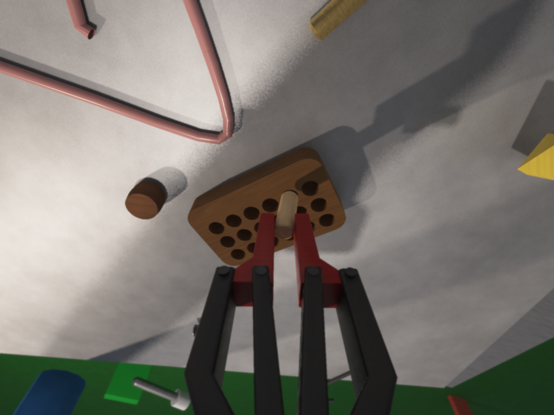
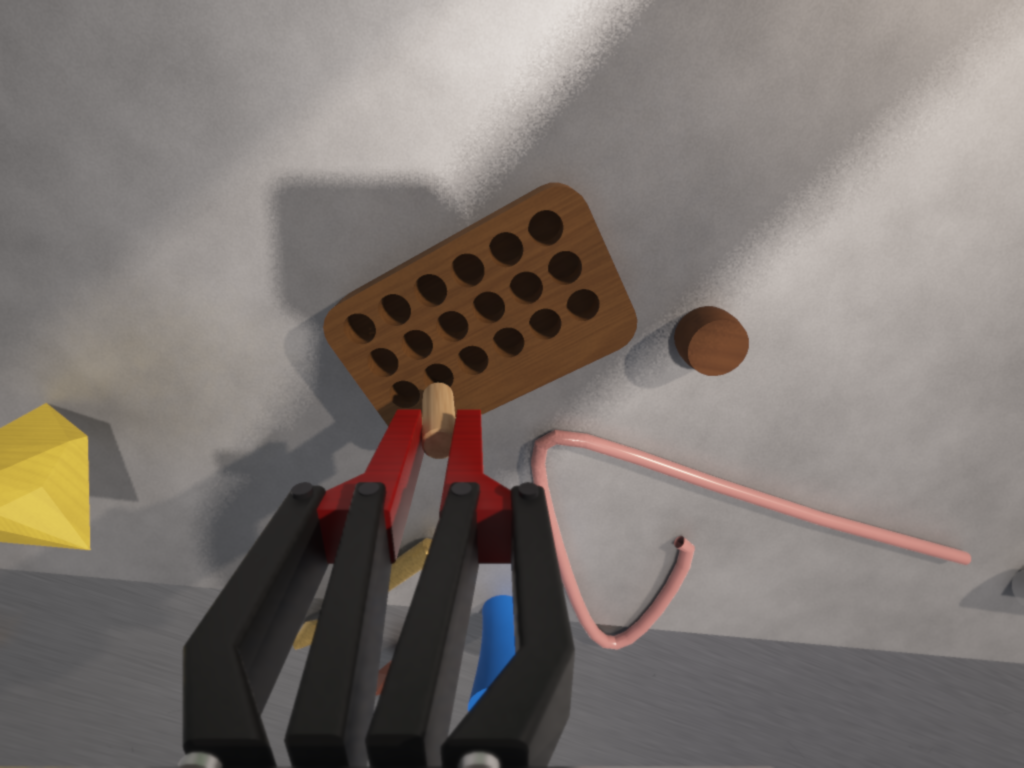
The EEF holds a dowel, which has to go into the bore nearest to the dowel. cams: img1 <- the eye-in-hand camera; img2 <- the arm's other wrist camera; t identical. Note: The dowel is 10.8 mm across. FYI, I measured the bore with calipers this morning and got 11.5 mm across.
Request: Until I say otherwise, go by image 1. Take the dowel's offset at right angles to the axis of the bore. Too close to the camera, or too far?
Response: Too close.
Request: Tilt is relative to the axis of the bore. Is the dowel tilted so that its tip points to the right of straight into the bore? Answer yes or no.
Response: yes
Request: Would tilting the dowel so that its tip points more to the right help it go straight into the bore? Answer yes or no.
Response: no
